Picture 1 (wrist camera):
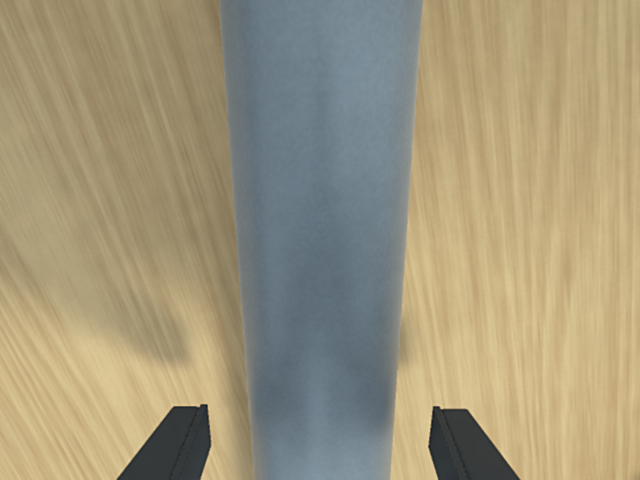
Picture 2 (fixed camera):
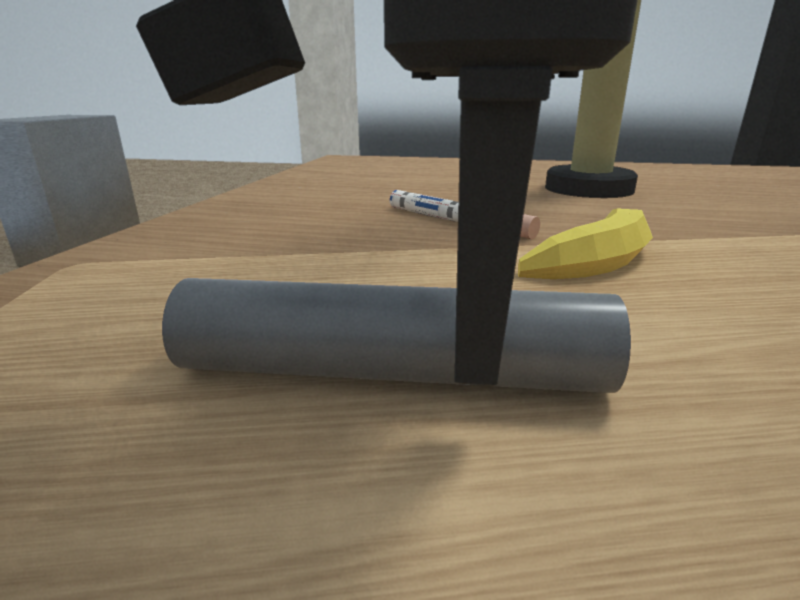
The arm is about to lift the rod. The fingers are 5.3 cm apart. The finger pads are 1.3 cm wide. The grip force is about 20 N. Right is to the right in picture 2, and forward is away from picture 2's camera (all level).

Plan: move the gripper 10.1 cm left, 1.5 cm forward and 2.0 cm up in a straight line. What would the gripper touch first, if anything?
Nothing
